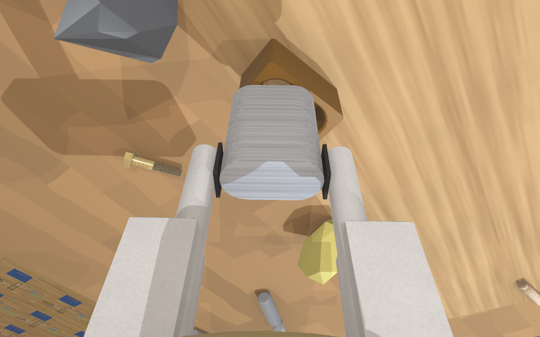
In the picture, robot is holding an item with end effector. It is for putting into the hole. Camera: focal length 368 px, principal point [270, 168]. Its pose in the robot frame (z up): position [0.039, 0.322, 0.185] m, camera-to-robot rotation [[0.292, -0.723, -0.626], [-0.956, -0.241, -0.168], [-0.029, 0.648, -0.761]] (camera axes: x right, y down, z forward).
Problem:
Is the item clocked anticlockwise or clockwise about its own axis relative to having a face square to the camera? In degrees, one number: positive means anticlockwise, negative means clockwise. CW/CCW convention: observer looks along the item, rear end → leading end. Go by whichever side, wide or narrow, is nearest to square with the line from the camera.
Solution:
0
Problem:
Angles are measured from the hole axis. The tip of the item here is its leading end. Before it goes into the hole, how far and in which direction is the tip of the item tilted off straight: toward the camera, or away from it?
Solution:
2° toward the camera
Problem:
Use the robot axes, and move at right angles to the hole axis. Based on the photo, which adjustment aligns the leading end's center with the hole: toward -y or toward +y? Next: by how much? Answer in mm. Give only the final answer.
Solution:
10 mm -y
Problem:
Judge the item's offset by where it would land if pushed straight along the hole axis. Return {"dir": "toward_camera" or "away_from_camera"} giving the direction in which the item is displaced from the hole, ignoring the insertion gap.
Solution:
{"dir": "toward_camera"}
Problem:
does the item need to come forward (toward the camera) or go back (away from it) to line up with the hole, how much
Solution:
back, 5 mm
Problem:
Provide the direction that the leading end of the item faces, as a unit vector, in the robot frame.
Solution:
[0.03, 0.03, -1.00]
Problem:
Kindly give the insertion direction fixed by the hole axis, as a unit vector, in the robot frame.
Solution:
[0.00, 0.00, -1.00]
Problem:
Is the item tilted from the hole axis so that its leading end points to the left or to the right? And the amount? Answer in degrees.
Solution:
1 degree left
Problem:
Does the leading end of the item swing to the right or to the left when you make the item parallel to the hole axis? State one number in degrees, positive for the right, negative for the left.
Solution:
1
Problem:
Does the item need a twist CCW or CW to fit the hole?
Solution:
It needs a 38° twist CW.
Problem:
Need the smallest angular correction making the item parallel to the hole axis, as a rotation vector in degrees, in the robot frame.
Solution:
[-1, 2, 0]
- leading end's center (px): [273, 104]
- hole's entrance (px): [290, 110]
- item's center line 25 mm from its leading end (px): [272, 135]
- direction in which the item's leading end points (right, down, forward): [0.01, -0.68, 0.74]
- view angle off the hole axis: 31 degrees
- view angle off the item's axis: 33 degrees
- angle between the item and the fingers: 0 degrees
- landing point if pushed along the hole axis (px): [273, 101]
